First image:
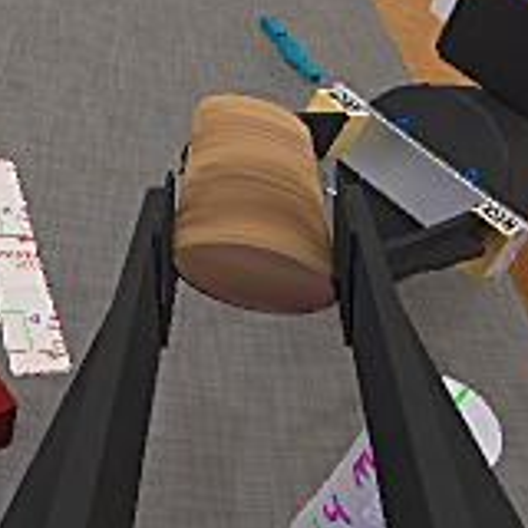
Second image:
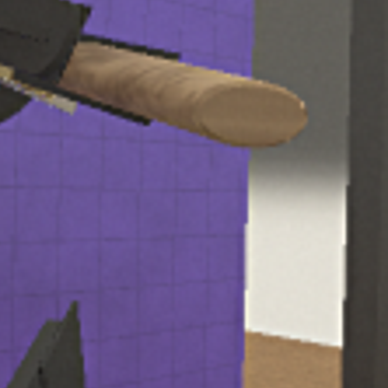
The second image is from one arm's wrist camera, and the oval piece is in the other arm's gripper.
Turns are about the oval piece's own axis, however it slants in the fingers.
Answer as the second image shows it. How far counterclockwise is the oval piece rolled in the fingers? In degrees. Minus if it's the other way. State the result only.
18

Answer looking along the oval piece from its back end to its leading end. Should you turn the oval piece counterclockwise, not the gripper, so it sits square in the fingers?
Yes
